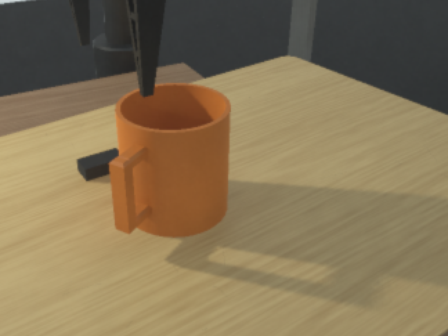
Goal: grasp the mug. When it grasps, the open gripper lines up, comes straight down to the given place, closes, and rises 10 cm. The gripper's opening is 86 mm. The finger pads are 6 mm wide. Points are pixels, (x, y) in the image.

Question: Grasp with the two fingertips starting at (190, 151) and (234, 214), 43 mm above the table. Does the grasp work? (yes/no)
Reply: yes
